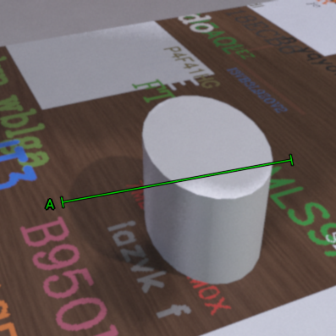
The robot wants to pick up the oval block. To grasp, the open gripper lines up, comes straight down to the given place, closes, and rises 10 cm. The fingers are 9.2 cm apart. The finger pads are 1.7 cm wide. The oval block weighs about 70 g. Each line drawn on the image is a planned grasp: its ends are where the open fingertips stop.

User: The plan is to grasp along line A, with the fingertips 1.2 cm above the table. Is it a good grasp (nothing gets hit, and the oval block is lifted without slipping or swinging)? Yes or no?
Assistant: Yes
